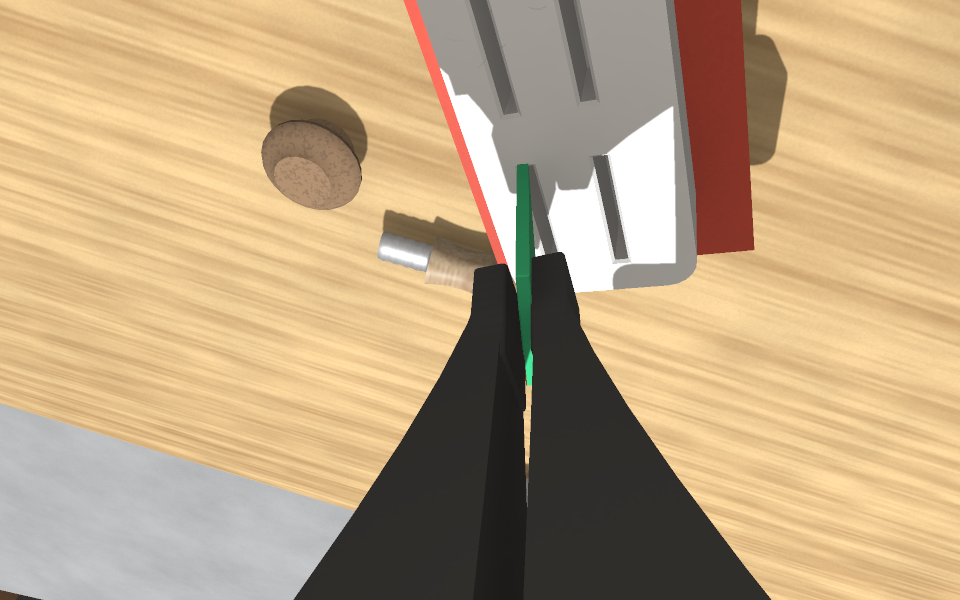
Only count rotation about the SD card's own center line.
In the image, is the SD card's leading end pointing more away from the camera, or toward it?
away

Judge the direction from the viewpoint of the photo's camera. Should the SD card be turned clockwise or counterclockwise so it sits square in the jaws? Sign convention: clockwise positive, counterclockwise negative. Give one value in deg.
-10

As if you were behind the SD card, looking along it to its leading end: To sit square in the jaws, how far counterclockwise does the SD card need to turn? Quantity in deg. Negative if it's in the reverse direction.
10
